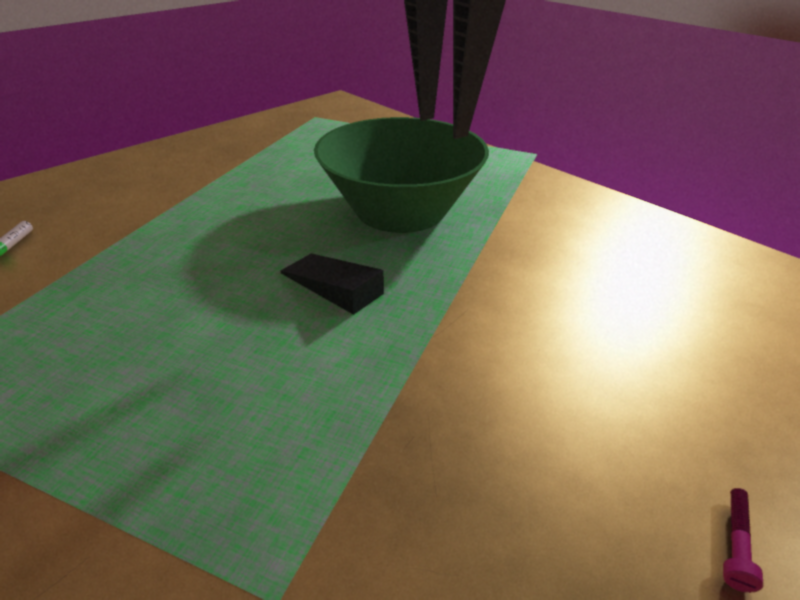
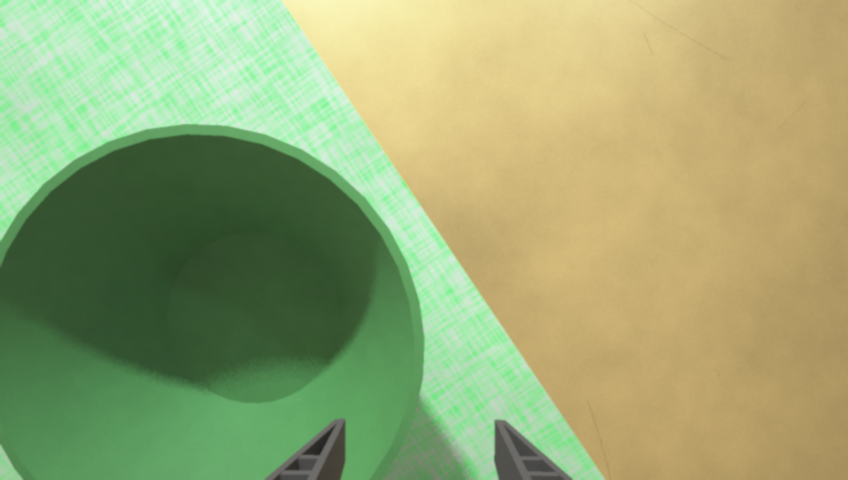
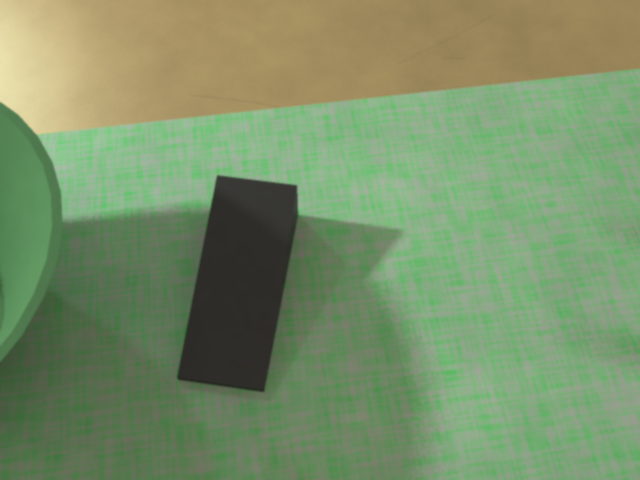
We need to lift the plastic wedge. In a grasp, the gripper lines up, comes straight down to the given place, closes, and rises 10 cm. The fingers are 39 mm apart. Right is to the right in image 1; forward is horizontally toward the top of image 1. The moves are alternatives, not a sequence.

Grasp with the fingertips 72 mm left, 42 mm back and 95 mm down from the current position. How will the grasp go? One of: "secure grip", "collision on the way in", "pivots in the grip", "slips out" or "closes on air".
collision on the way in

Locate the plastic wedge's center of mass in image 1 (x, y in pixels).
[339, 280]

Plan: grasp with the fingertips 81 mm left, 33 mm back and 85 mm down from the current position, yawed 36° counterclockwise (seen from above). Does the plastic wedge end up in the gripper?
No.
